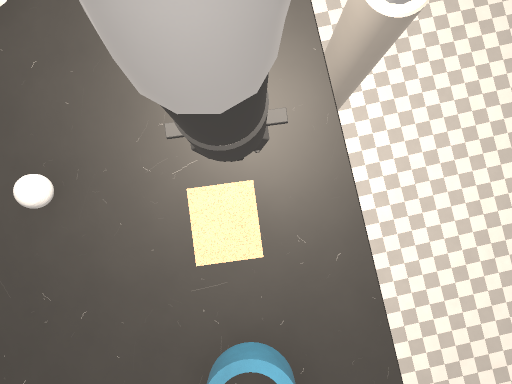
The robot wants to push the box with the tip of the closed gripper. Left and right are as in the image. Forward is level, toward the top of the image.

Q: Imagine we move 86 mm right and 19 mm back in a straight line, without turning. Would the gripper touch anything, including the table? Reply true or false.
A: false
